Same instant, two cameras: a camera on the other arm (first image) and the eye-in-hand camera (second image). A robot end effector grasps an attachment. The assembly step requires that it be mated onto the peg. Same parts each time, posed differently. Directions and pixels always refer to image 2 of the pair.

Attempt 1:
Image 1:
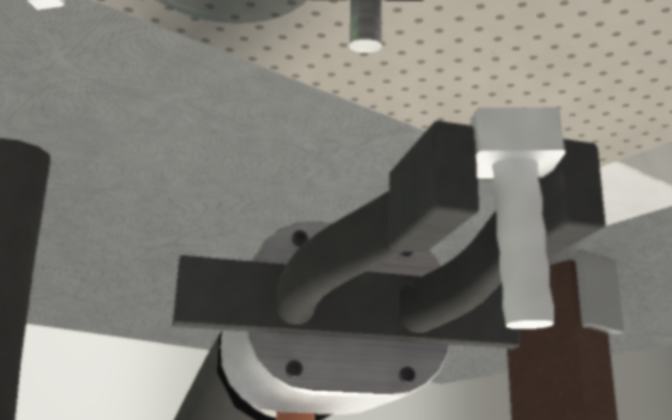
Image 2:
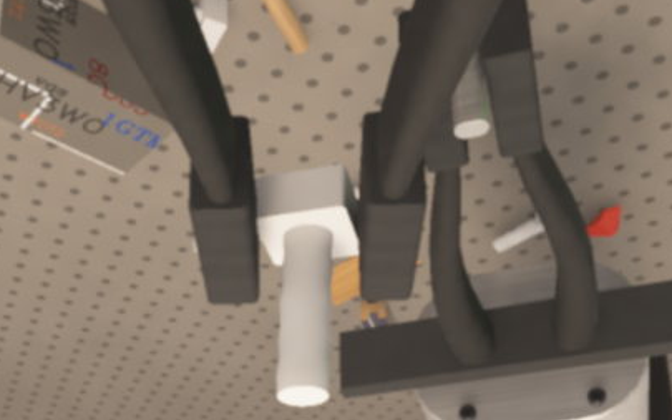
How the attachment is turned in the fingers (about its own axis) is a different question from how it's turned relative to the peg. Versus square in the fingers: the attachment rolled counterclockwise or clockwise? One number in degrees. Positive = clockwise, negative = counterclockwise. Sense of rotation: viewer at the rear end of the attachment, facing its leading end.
-14
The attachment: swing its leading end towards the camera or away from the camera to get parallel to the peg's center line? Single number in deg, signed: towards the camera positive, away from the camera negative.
1
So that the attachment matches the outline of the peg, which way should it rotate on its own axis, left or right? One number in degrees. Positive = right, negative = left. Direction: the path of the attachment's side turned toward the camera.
-2
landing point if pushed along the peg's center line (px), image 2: (308, 136)
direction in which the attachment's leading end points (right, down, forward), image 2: [0.03, -0.93, 0.37]

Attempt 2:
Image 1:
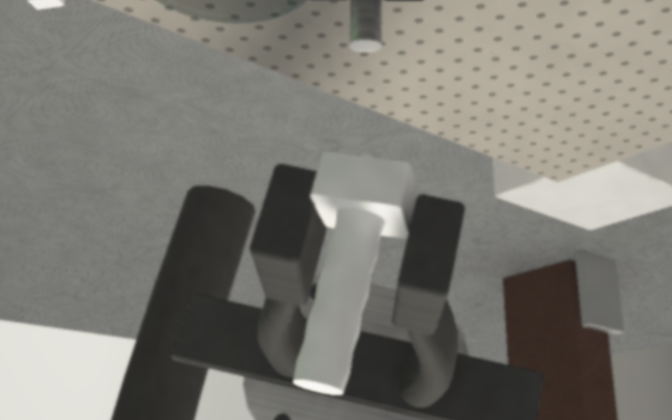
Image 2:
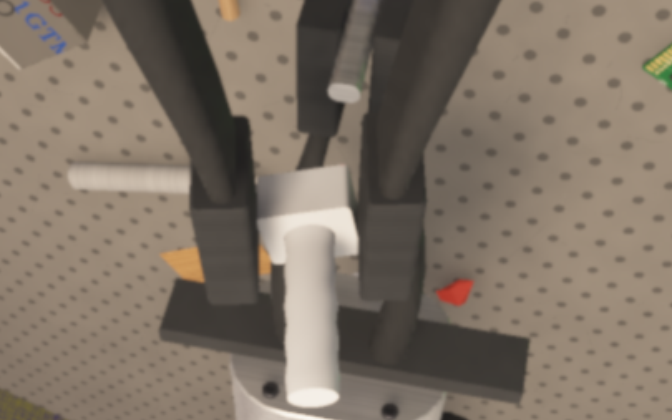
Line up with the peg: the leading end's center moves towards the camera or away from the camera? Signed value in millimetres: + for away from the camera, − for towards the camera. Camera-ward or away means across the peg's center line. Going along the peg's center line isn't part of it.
1
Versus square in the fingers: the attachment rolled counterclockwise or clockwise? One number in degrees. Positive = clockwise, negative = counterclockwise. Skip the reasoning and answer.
-10
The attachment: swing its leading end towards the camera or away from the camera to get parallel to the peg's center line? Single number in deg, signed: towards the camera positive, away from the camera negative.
-1
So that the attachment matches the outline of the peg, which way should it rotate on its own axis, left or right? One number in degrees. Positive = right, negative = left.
10
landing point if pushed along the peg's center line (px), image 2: (337, 86)
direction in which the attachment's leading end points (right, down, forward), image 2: [-0.01, -0.94, 0.35]

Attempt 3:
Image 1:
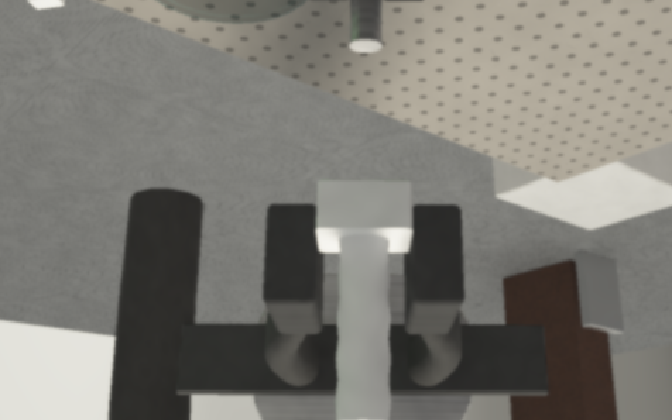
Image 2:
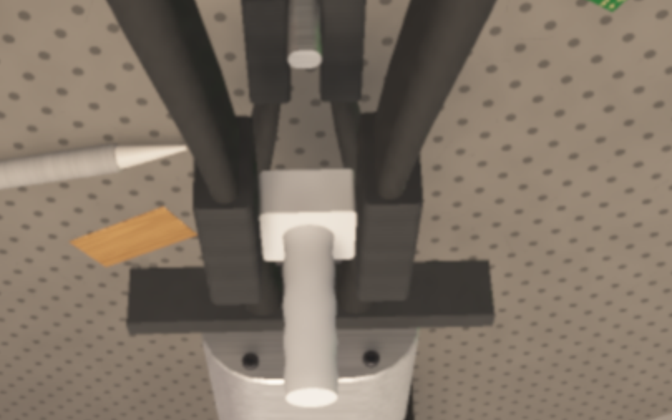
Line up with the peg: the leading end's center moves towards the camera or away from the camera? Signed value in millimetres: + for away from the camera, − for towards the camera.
0
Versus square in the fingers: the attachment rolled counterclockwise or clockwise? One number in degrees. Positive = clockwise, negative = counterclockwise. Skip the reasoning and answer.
0
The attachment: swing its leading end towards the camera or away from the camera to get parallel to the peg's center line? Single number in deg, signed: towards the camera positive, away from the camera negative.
0
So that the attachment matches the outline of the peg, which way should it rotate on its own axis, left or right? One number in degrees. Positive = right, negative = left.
0
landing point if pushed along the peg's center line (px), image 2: (304, 59)
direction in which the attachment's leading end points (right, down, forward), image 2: [-0.01, -0.94, 0.35]

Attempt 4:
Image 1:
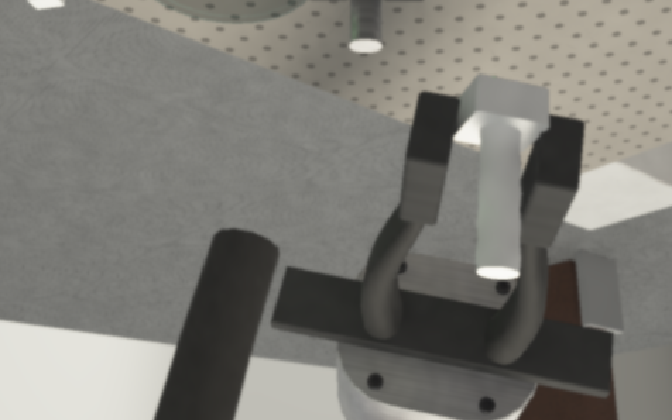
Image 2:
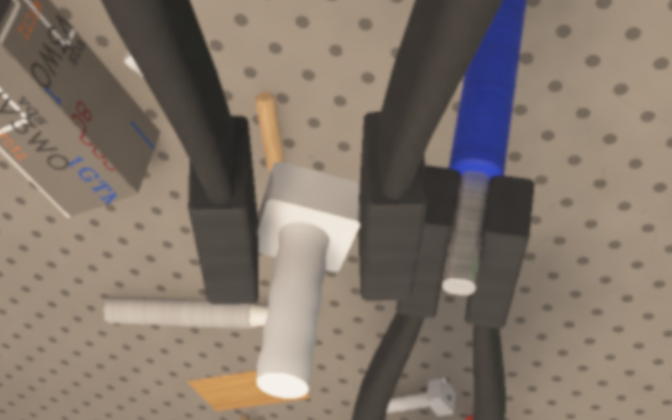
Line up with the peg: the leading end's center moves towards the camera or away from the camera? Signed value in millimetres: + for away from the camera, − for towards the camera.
16
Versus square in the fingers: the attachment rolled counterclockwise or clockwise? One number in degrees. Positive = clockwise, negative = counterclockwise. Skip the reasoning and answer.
15
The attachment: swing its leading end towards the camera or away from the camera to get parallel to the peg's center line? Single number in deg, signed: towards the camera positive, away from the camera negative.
-2
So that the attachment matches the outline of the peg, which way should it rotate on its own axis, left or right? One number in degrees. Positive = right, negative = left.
-15
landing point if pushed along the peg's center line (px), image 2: (311, 194)
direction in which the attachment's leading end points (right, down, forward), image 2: [0.12, -0.88, 0.46]

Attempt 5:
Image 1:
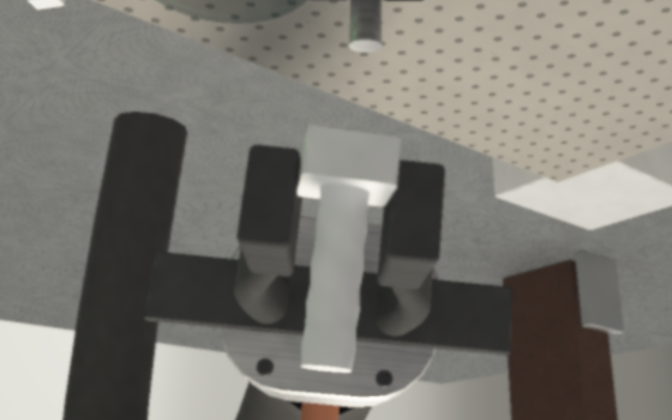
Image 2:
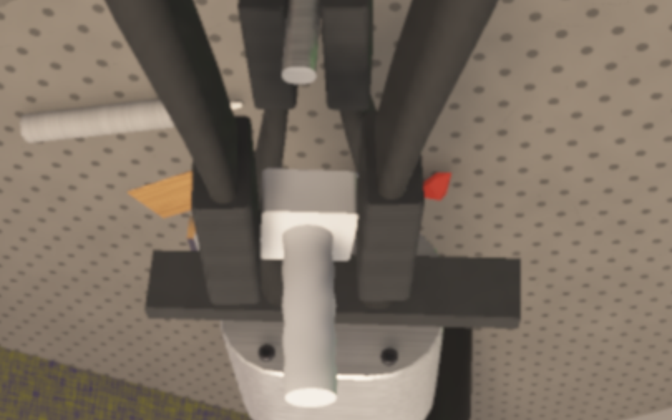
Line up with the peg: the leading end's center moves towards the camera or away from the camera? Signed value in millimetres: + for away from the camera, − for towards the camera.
-3
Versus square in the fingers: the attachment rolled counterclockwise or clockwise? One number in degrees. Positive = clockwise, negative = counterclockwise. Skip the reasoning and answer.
5
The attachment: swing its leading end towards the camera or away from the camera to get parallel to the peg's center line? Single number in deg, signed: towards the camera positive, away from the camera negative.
4
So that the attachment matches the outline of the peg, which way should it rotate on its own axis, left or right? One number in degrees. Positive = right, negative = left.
-8
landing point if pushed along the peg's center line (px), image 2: (314, 88)
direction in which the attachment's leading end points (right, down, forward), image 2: [-0.01, -0.94, 0.35]
